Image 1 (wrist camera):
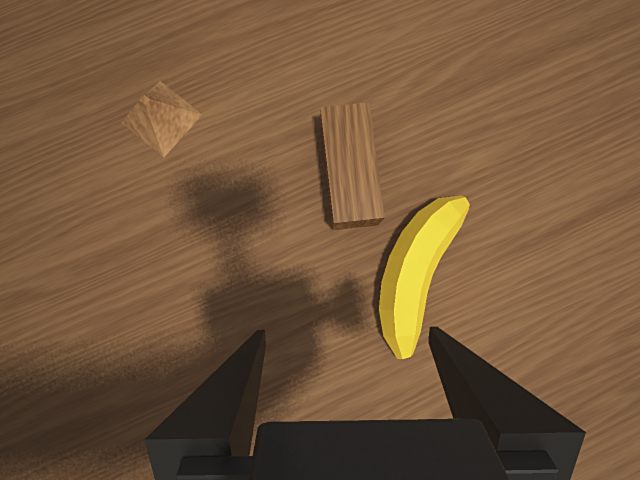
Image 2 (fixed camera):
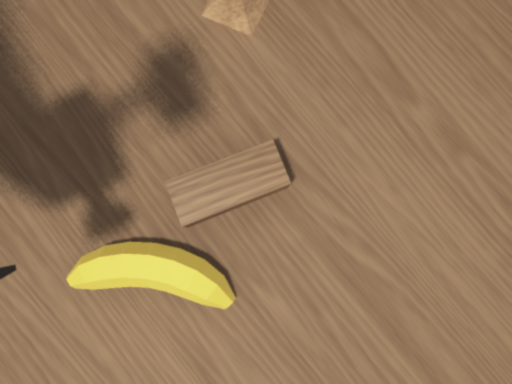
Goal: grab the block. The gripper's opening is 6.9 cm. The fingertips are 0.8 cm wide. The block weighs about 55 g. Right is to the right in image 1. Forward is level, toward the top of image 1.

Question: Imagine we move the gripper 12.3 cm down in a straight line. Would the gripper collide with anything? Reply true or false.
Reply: true
